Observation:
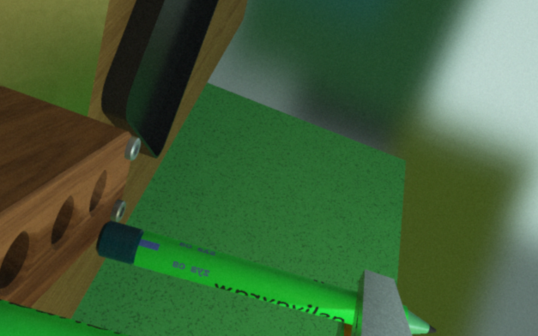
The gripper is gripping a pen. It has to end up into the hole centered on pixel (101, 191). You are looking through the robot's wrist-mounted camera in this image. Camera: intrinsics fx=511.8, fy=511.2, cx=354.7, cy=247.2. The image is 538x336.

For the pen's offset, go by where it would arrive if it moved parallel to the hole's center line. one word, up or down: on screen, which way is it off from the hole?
down

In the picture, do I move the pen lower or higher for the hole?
Move it higher in the picture.

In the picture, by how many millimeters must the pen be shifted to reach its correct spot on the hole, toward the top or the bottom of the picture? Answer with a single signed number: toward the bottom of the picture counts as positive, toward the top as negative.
-11.4 mm

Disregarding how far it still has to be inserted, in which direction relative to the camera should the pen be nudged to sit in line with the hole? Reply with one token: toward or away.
toward

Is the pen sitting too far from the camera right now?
Yes

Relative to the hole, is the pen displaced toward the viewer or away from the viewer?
Away from the viewer

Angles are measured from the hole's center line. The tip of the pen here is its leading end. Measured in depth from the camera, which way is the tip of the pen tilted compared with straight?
Toward the camera

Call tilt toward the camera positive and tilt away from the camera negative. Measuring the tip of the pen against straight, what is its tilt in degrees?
+2°

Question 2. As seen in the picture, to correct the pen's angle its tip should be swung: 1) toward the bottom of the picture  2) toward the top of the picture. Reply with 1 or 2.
2
